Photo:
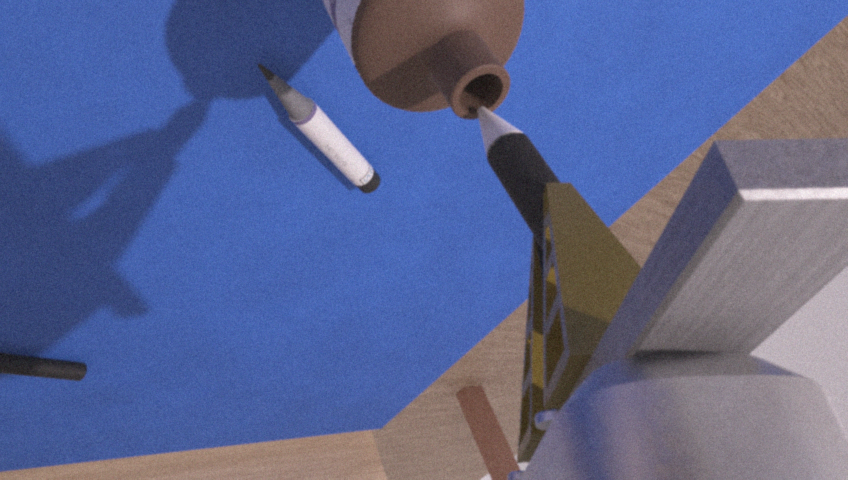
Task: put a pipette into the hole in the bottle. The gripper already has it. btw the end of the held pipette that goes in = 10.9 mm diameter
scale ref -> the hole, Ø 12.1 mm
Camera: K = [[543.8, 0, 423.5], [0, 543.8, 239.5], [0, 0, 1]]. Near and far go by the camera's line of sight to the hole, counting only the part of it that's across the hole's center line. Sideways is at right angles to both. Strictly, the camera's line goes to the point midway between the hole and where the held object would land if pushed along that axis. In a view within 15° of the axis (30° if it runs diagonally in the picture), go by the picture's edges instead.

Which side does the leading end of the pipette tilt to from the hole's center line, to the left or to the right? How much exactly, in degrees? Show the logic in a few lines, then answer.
Leading end at (480, 109)
30 mm back along its center line: (534, 189)
If it were straight, that would be at (534, 189)
The difference has a component of 0.1 px to the right
At about 4.4 px/mm, that's 0.1 / 4.4 = 0.0 mm
Its tail end leans asin(0.0 / 30) = 0° that way
Answer: 0 deg
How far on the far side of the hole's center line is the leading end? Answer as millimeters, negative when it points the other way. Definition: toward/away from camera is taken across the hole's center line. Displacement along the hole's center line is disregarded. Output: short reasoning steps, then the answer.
Leading end at (480, 109), hole at (481, 94)
Gap along the axis ≈ 0.2 mm
Pushed straight in, it lands at (480, 109)
Its miss has a component of 12.0 px further from the camera
Scale that way ≈ 2.67 px/mm
Offset = 12.0 / 2.67 = 4.5 mm
Answer: 4.5
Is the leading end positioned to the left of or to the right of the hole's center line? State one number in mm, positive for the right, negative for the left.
-2.3
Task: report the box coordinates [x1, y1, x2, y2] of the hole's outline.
[459, 73, 502, 113]
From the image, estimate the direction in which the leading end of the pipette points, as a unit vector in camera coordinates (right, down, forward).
[-0.36, -0.75, 0.56]
